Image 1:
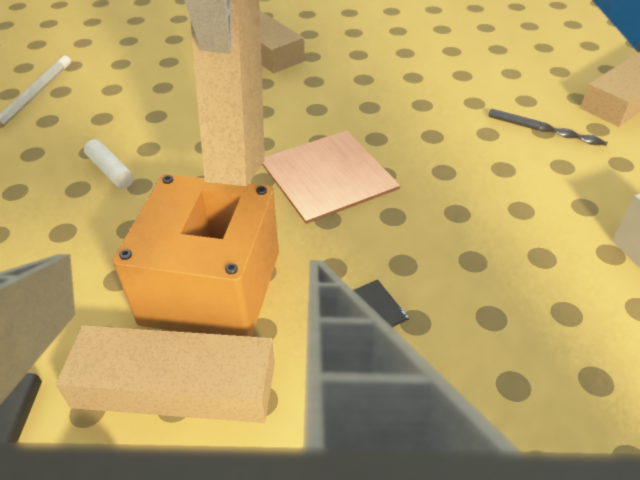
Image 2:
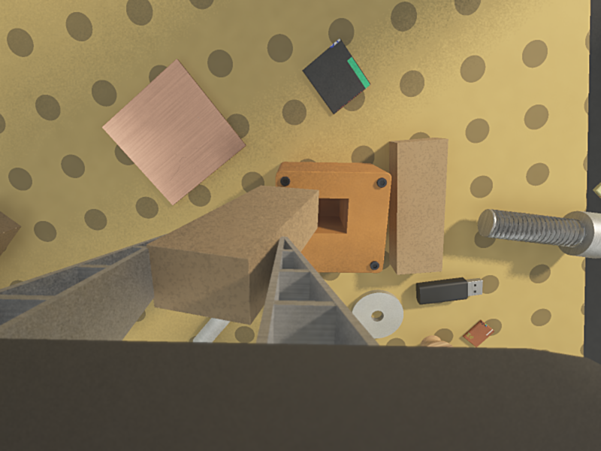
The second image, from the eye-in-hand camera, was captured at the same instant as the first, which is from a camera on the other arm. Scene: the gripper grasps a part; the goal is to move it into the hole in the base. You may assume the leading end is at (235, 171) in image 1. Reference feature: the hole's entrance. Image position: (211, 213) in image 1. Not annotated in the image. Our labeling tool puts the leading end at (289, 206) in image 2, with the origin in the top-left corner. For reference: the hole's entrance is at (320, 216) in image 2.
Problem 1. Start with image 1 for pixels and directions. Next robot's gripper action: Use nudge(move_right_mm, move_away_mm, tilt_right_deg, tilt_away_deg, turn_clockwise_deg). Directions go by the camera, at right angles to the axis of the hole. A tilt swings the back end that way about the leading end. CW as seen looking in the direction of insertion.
nudge(-14.9, -12.8, -5, -15, -1)
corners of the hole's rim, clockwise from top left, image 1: (201, 190), (241, 194), (223, 239), (180, 233)
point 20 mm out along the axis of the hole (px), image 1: (205, 182)
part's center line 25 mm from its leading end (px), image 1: (233, 122)
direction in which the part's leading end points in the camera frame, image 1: [-0.02, 0.86, 0.51]
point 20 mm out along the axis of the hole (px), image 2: (322, 226)
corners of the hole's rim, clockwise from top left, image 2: (292, 197), (349, 198), (346, 233), (292, 233)
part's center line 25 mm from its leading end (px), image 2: (273, 220)
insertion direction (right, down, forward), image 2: [-0.01, -0.29, 0.96]
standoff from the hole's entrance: 13.8 mm
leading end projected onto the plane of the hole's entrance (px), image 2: (289, 200)
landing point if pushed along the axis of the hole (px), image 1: (238, 192)
